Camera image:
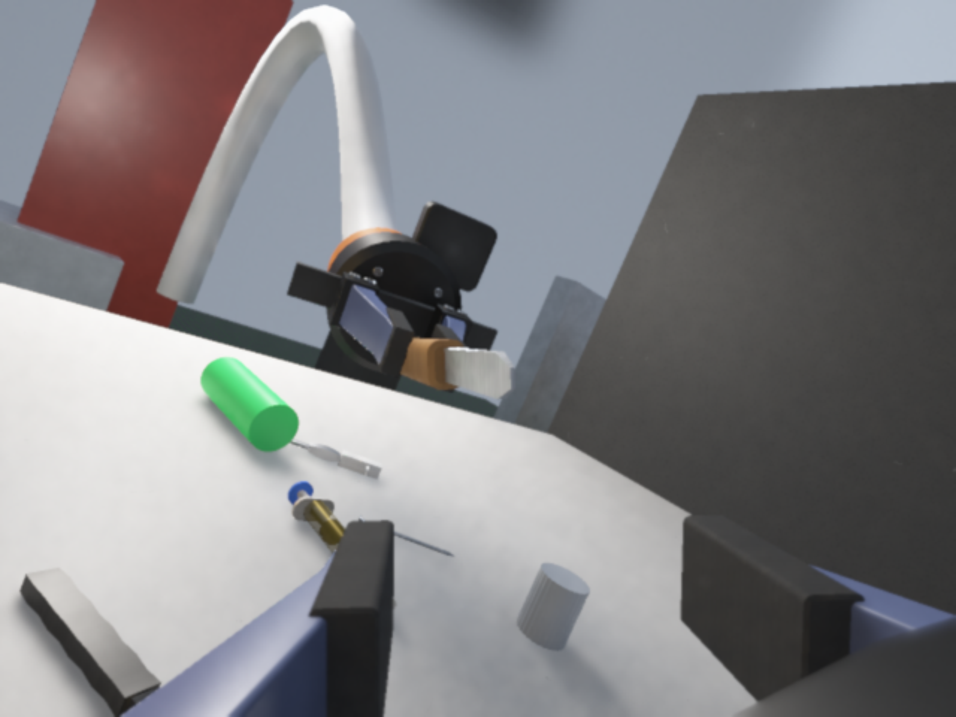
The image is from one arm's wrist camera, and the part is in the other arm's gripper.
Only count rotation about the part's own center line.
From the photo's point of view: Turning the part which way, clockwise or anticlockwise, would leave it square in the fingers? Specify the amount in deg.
Clockwise, 19 degrees
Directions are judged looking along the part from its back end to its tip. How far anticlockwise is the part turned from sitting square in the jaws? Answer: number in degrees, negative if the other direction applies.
-19
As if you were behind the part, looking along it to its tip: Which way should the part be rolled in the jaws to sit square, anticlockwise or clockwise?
Anticlockwise
